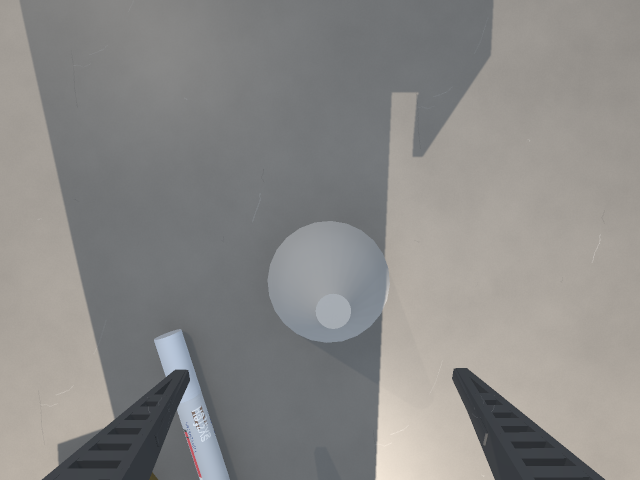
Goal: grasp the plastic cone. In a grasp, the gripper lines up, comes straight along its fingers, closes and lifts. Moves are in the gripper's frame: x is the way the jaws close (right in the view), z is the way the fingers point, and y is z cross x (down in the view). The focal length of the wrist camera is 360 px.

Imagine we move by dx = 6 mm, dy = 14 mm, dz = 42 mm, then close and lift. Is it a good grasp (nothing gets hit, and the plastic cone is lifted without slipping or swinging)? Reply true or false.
false

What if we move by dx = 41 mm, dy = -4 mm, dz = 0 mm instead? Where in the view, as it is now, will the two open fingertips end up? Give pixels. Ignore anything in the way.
(292, 365) and (559, 363)

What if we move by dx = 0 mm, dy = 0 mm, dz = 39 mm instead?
(216, 317) and (425, 316)

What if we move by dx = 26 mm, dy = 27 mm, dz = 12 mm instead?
(265, 402) and (493, 401)
